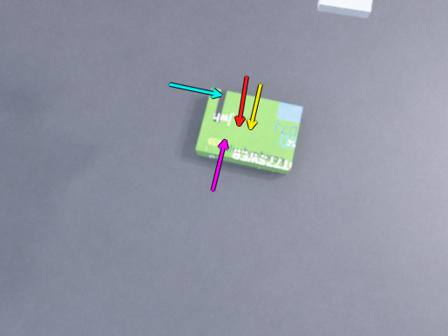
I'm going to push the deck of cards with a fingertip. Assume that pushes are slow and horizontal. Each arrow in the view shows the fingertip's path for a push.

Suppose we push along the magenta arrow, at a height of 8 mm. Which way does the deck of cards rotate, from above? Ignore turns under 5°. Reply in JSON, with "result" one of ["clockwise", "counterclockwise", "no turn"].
{"result": "clockwise"}
